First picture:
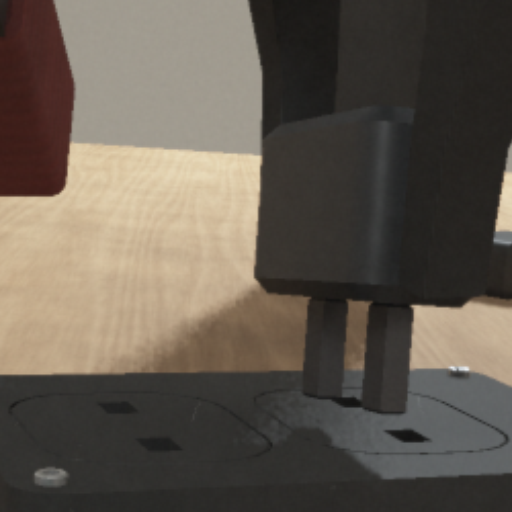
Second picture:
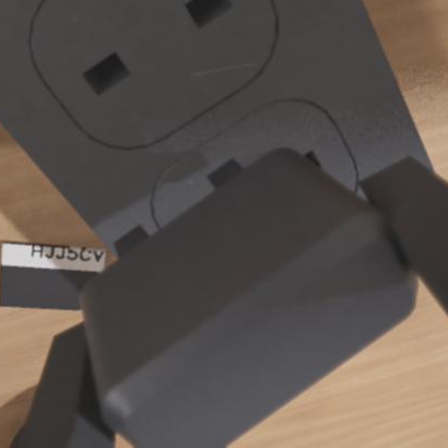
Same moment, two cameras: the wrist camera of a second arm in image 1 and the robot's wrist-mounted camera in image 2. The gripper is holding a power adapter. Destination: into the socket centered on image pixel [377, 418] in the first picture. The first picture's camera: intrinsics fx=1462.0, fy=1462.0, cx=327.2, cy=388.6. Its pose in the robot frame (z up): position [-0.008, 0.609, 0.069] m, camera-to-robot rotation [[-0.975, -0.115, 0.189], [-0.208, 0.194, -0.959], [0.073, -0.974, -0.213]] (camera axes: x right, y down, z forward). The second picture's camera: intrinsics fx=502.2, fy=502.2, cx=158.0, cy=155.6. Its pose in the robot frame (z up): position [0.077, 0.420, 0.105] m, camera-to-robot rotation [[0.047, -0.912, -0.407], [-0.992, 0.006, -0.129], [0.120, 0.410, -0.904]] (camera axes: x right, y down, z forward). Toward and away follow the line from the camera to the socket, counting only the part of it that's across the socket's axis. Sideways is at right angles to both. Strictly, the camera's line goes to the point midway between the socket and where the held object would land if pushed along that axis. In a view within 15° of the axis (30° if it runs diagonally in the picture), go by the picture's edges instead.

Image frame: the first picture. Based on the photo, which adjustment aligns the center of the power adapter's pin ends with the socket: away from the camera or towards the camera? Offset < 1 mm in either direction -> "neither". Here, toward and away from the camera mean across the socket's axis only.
away
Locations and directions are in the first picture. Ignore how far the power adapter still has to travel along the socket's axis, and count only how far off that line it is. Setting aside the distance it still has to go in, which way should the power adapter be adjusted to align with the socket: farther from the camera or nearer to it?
Farther
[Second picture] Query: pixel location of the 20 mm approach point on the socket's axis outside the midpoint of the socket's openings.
[290, 250]
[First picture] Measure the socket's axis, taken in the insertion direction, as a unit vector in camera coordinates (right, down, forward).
[-0.07, 0.97, 0.21]
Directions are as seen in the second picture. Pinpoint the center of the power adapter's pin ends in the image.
[177, 206]
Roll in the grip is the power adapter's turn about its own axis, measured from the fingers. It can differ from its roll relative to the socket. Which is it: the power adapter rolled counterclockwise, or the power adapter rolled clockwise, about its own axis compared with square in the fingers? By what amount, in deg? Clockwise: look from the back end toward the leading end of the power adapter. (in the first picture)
1 deg clockwise
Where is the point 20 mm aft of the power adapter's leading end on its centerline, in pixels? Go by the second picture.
[214, 264]
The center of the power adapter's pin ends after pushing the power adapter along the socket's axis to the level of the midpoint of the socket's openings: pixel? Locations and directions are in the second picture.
[172, 191]
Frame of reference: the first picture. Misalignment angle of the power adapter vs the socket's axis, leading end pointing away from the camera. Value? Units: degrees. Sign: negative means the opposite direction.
-9
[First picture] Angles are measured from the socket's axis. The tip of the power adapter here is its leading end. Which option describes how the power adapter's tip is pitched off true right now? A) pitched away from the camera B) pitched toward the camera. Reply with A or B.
B
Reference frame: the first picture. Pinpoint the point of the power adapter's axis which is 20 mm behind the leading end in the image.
[360, 268]
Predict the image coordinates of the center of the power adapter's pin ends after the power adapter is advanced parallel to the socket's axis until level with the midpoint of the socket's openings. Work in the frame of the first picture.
[347, 443]
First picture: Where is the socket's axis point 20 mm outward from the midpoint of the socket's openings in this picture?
[387, 293]
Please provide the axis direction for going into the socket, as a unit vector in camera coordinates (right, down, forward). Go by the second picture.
[-0.12, -0.41, 0.90]
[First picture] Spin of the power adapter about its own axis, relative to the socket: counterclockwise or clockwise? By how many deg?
0 deg
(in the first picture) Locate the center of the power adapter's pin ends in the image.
[350, 404]
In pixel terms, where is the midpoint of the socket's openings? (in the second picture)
[256, 195]
